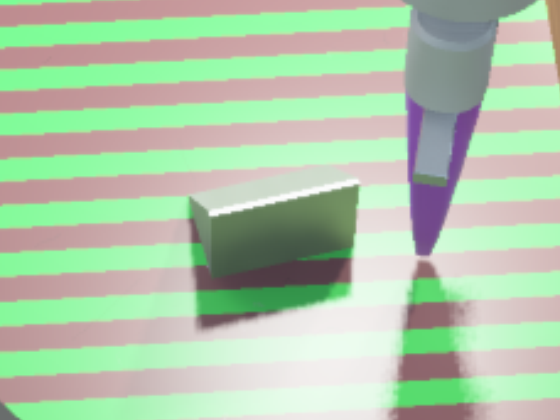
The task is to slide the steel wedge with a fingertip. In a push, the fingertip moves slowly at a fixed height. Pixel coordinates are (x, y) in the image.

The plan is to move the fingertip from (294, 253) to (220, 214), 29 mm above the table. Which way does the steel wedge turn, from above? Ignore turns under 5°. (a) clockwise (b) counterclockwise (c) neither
a
